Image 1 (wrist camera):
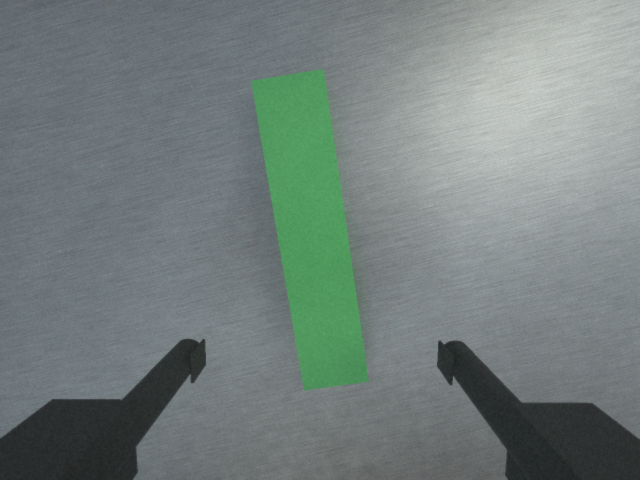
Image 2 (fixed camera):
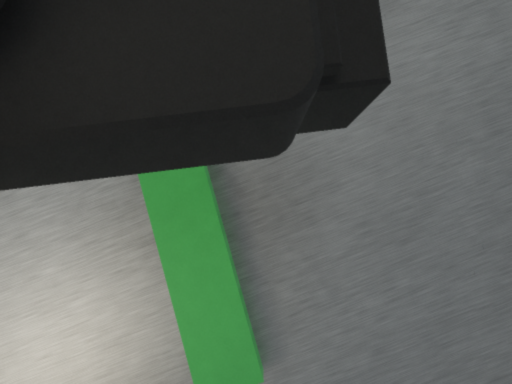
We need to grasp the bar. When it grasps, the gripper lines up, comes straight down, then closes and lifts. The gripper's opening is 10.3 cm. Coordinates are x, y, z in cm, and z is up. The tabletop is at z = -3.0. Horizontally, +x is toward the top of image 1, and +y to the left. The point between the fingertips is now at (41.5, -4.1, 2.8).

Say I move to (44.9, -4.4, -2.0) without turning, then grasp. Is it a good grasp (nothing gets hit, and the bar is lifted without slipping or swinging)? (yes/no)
yes

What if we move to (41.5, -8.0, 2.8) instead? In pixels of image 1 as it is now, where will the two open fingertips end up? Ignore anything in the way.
(292, 352) and (524, 353)

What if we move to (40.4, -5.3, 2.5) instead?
(232, 373) and (459, 374)
